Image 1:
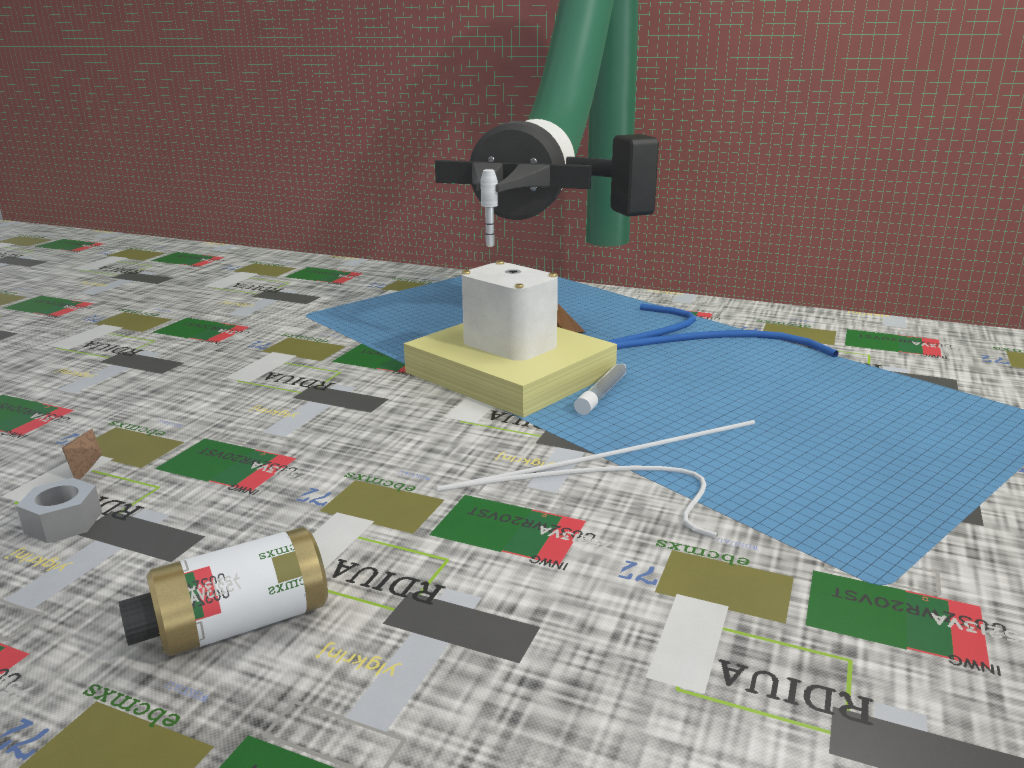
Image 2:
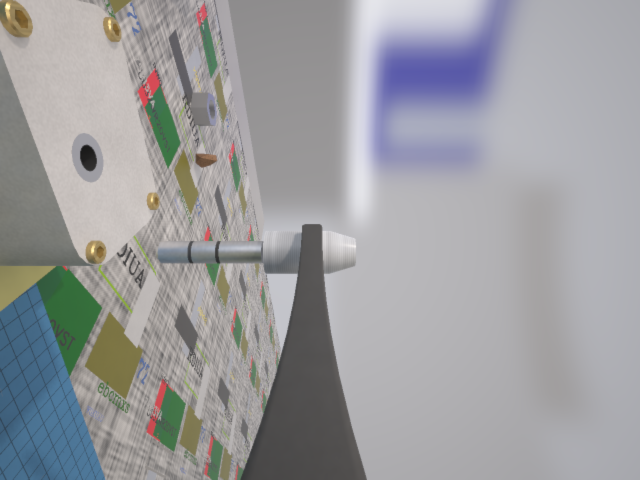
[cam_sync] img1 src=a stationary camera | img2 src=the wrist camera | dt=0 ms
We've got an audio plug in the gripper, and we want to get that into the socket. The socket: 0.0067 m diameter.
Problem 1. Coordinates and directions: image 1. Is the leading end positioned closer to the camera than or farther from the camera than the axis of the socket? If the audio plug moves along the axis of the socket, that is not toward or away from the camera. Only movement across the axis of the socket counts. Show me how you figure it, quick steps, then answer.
Image 1: leading end at [490, 246], socket at [513, 271]
Image 2: leading end at [159, 252], socket at [88, 158]
Let g be the gap along the axis, d the offset away from image 1's camera, and s the offset to the right in image 1
s ≈ -16.5 mm
In image 1 it looks 18.6 mm out along the axis: 0.96 g + 0.27 d = 18.6
In image 2 it looks 25.8 mm across the axis (down is positive): 0.85 d - 0.52 s = 25.8
Solving: g = 13.7 mm, d = 20.3 mm
Answer: farther
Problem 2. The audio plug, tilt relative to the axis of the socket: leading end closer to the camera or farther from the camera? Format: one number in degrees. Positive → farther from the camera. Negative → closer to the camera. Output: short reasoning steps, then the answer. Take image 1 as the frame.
If it were straight, the audio plug would be seen about 76° from end-on
It's seen about 76° from end-on
Its rear end leans 76 - 76 = 0°
Answer: 0
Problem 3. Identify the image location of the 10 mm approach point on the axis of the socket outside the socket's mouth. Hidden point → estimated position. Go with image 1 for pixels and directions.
[513, 258]
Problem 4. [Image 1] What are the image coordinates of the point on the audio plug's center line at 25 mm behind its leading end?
[489, 212]
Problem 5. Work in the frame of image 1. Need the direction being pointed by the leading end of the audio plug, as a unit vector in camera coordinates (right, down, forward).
[0.01, 0.92, 0.40]
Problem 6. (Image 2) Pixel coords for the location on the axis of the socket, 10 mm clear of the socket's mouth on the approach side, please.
[127, 158]
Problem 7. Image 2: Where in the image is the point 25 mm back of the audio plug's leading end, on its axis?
[248, 252]
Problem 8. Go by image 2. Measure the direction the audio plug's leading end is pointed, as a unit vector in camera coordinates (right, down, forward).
[-1.00, 0.00, 0.00]
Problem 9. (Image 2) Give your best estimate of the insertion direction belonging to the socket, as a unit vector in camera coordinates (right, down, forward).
[-1.00, 0.00, 0.00]
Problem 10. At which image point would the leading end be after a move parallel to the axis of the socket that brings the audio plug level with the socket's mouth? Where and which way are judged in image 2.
[110, 252]
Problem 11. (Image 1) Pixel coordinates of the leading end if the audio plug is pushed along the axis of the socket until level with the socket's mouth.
[490, 264]
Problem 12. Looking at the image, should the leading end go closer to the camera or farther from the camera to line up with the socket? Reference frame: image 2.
closer
